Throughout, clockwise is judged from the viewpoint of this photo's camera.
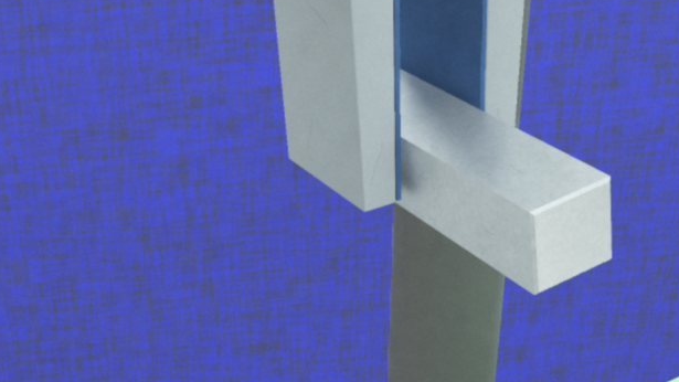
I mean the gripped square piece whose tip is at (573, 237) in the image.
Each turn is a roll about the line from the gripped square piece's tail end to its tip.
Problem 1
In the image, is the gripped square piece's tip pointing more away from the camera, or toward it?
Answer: Toward
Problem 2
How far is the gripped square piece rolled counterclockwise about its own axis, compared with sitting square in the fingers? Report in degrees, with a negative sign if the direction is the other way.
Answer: 6
